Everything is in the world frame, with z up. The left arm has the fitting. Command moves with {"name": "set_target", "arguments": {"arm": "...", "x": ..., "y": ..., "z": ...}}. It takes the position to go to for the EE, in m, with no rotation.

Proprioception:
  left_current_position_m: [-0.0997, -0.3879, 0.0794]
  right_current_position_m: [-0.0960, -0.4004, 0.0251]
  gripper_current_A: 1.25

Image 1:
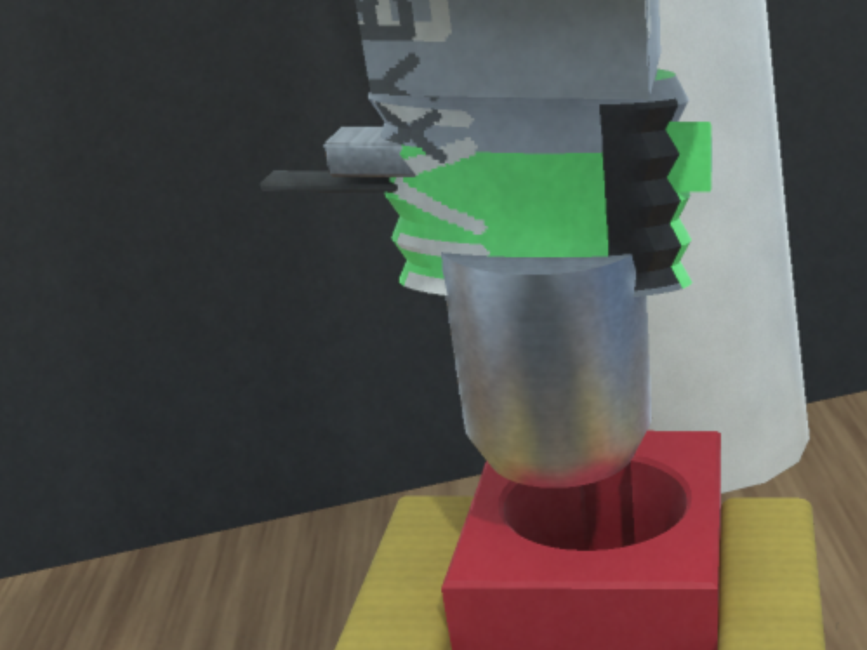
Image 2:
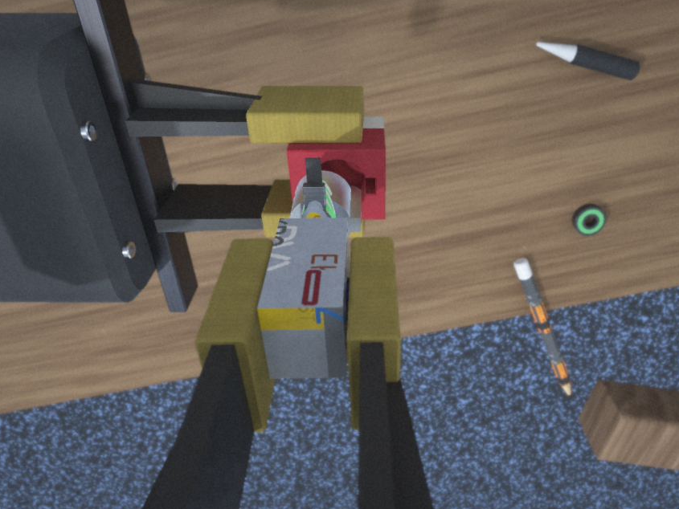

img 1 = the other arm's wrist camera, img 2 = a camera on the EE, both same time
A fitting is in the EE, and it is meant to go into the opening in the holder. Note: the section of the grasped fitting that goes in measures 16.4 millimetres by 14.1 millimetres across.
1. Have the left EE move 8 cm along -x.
{"name": "set_target", "arguments": {"arm": "left", "x": -0.1797, "y": -0.3879, "z": 0.0794}}
